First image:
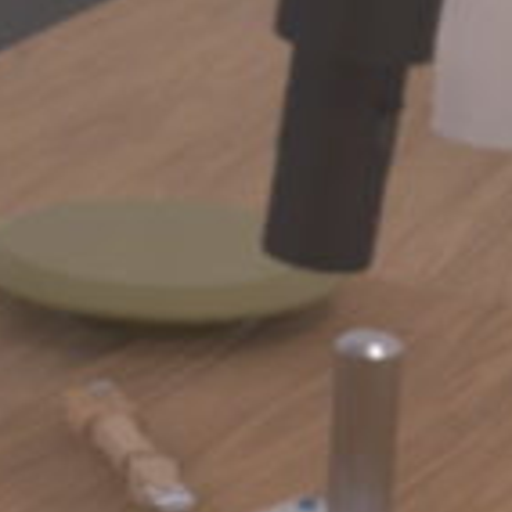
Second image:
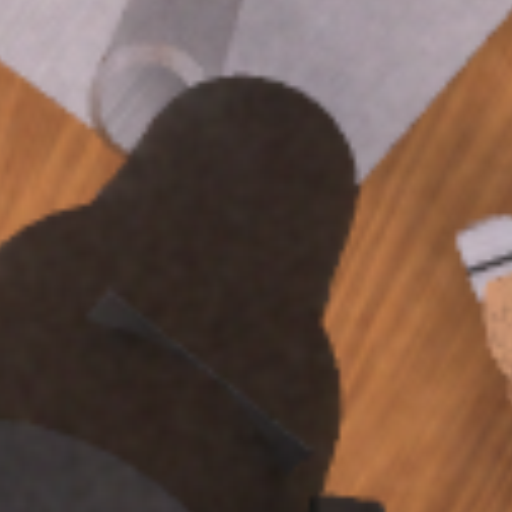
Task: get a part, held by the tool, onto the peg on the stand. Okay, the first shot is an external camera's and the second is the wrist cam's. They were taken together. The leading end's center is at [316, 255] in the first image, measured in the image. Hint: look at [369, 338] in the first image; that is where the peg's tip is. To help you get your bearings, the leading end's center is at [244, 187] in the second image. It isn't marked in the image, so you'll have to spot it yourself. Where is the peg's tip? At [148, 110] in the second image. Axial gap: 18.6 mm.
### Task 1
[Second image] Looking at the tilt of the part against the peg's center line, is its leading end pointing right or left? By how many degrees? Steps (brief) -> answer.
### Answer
Leading end at [244, 187]
50 mm back along its center line: [142, 388]
If it were straight, that would be at [203, 398]
The difference has a component of 61.7 px left
At about 10.93 px/mm, that's 61.7 / 10.93 = 5.6 mm
Its back end leans asin(5.6 / 50) = 6° that way, so its leading end points right
Answer: Right, 6 degrees
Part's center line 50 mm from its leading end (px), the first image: [352, 47]
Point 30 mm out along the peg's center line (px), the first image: [377, 215]
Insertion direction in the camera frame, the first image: [-0.09, 0.93, 0.35]
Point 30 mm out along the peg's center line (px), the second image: [114, 204]
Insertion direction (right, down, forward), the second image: [0.18, -0.54, 0.82]
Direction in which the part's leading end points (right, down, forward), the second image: [0.29, -0.53, 0.80]
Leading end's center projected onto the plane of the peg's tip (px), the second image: [256, 129]
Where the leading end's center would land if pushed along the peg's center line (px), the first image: [312, 331]
